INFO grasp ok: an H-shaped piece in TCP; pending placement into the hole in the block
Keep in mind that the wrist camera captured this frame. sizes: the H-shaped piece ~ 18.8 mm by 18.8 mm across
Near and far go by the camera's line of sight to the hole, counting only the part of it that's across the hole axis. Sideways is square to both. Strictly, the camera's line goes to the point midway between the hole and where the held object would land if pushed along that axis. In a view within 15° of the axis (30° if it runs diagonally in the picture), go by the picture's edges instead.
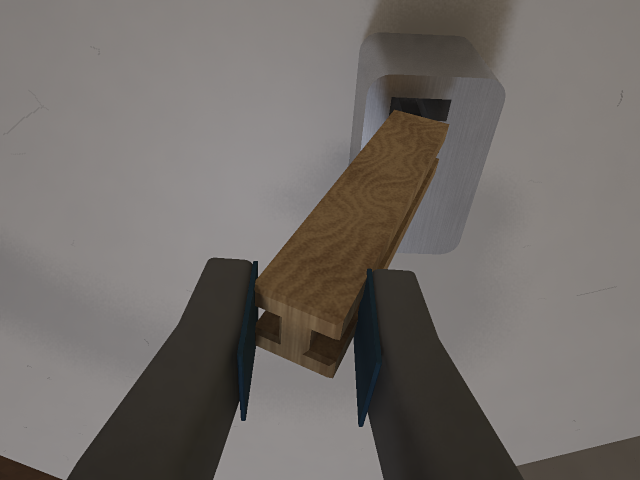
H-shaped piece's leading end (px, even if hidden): (415, 141)
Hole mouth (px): (416, 126)
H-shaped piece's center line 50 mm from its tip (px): (367, 218)
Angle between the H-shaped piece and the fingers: 23.9°
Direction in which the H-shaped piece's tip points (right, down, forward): [0.41, -0.57, 0.71]
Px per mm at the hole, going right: 2.9
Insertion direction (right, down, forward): [0.01, -0.65, 0.76]
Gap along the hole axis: 11.3 mm
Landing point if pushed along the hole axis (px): (411, 125)
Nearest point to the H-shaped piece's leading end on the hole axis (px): (421, 141)

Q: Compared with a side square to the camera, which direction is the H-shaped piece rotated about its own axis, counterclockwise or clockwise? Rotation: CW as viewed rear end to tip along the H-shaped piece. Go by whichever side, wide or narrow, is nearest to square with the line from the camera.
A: Counterclockwise

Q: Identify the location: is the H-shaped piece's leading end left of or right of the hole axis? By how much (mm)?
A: Left, 1.6 mm

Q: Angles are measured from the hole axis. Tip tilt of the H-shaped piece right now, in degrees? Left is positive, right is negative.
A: -20.8°

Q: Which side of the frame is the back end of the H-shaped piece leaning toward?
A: Left

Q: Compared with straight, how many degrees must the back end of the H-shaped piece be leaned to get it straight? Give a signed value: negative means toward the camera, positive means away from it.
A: +11.9°

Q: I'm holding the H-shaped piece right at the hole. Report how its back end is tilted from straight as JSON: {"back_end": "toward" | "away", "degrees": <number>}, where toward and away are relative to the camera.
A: {"back_end": "toward", "degrees": 11.9}
